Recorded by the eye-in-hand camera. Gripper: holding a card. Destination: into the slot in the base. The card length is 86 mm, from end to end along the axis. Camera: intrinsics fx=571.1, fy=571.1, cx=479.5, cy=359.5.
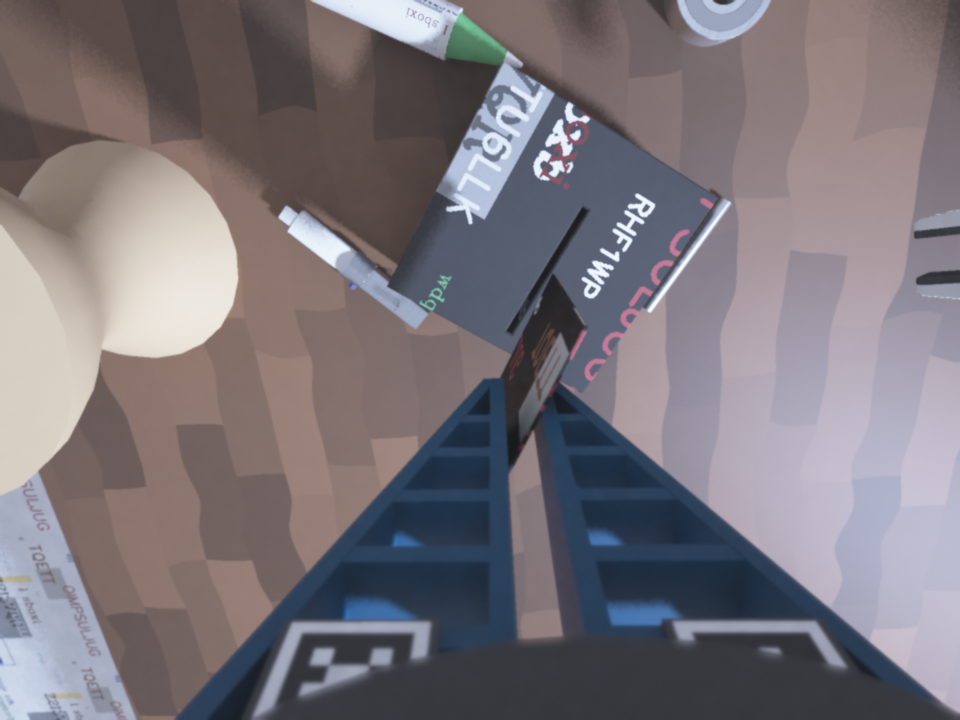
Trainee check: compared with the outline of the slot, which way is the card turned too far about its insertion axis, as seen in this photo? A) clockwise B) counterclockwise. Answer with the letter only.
B
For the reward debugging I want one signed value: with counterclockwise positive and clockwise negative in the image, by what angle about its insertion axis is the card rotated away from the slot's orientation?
5°
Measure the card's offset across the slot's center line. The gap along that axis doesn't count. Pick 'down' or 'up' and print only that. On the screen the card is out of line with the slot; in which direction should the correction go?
up
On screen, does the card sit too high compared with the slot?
No
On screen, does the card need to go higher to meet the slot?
Yes
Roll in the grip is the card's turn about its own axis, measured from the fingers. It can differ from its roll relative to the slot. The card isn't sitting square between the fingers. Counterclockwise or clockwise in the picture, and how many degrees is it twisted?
Clockwise, 26°
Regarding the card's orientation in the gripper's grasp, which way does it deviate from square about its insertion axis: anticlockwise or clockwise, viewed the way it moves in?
Clockwise
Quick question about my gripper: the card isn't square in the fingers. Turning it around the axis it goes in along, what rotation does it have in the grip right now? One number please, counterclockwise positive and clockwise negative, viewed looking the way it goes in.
-26°
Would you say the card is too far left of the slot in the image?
Yes
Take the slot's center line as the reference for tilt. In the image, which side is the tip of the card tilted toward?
Right
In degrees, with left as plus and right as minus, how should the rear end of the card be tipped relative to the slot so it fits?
-2°
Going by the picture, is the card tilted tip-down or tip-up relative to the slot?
tip-down
